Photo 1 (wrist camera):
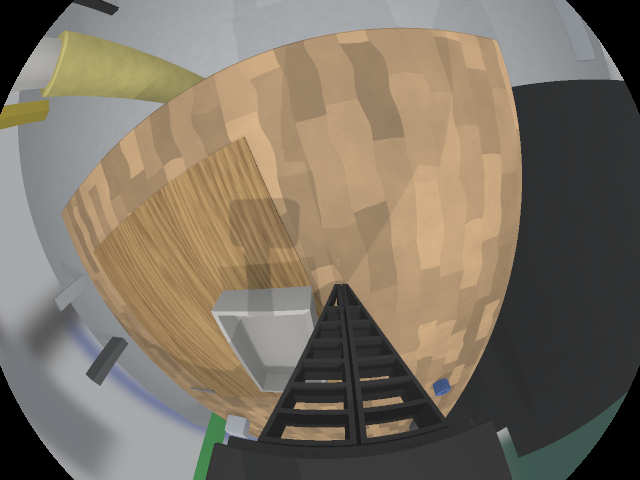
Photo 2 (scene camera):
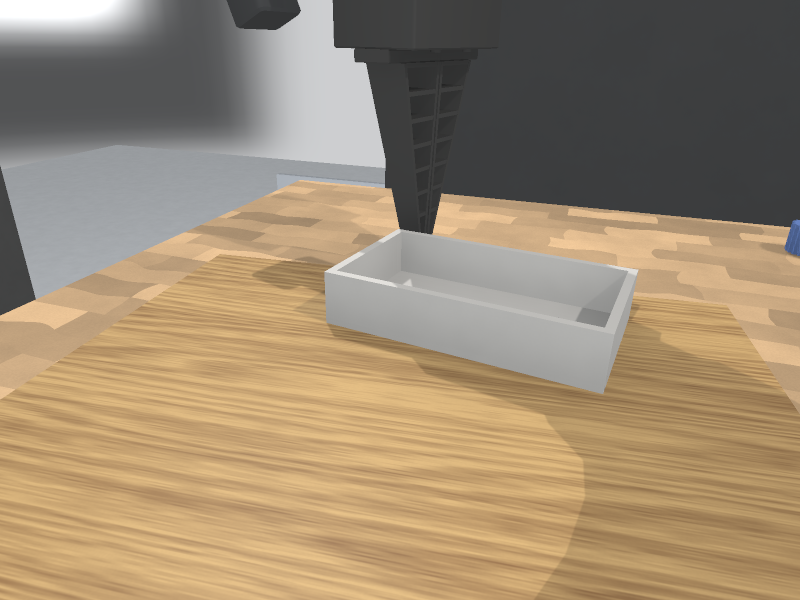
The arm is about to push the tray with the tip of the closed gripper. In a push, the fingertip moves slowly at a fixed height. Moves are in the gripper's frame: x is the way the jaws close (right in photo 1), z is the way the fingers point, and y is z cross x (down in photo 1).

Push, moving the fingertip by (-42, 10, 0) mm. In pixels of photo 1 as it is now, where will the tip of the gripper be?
(284, 300)

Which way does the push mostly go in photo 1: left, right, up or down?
left

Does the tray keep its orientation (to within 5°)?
No.

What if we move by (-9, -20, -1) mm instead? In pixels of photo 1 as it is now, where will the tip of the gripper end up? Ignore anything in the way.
(328, 267)

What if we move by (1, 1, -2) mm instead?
(341, 292)

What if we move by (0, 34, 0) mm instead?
(339, 323)

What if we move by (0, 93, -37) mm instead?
(338, 394)

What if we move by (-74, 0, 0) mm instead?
(240, 289)
